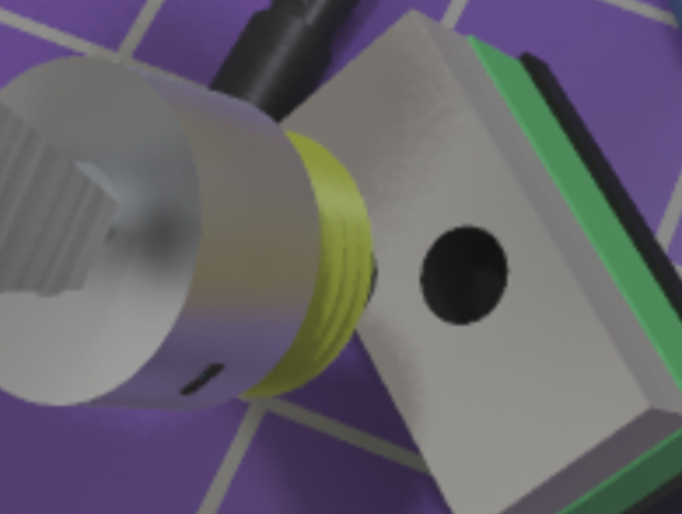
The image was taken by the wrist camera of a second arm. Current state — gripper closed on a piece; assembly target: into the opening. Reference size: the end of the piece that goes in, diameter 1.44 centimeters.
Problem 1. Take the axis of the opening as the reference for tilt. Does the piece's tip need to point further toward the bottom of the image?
Yes
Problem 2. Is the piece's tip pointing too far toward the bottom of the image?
No
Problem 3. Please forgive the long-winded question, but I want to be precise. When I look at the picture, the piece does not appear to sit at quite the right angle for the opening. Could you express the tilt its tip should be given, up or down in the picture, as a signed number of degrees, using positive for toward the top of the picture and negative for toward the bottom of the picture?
-3°
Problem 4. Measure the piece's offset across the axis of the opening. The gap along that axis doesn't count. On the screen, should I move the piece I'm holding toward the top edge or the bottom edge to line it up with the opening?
top
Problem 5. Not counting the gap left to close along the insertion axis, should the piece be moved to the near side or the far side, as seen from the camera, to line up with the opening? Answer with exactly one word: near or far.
far
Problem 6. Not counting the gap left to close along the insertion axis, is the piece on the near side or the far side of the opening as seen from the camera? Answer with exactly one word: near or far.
near
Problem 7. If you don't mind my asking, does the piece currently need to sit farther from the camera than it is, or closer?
farther
